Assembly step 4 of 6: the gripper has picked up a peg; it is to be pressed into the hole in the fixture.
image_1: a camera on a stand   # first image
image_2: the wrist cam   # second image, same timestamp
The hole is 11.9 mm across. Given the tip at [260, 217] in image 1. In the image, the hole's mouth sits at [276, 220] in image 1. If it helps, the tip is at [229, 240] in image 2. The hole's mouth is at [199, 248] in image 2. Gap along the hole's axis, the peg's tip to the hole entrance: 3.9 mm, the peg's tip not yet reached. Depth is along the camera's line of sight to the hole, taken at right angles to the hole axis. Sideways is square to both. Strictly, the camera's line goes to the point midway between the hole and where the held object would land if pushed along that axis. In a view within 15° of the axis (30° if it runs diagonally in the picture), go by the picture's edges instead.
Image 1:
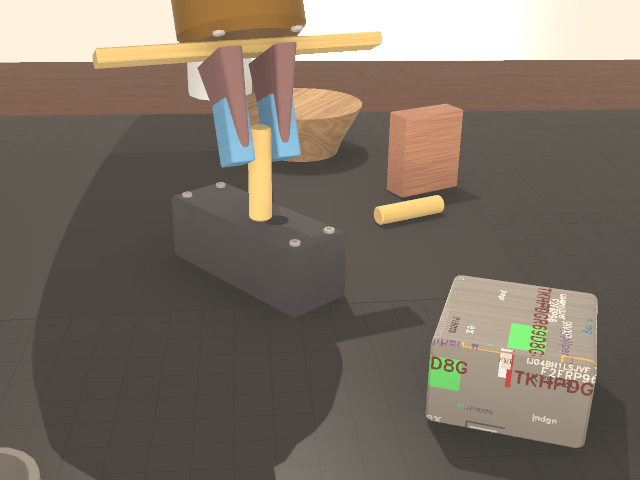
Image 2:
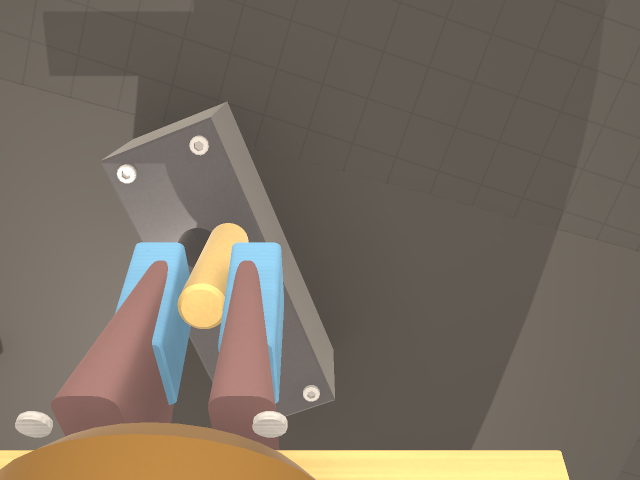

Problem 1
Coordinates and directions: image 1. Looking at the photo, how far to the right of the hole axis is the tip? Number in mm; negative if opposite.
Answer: -7.3
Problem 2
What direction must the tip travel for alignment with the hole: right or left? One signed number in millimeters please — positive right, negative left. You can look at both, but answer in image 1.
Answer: 7.3
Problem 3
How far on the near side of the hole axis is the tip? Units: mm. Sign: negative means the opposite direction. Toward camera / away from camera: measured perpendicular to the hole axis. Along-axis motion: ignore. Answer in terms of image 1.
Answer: 6.5
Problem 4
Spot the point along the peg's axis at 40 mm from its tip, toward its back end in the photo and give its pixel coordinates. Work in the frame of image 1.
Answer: [259, 132]
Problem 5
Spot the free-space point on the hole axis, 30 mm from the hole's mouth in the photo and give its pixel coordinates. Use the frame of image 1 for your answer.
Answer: [276, 158]
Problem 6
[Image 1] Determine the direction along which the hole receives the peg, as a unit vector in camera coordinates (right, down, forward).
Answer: [-0.01, 0.91, 0.40]
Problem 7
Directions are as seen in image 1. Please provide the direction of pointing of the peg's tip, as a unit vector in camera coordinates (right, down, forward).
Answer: [-0.01, 0.91, 0.40]
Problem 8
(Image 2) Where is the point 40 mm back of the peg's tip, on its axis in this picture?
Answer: [204, 303]
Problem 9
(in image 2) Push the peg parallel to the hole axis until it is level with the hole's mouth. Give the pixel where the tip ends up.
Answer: [231, 235]
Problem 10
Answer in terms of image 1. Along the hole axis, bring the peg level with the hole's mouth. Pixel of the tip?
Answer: [260, 225]
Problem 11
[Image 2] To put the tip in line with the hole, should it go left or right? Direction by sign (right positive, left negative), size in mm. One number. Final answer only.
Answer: -6.4
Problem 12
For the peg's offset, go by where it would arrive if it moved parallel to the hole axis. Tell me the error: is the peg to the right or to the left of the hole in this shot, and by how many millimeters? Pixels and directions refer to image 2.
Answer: To the right, 6.4 millimeters
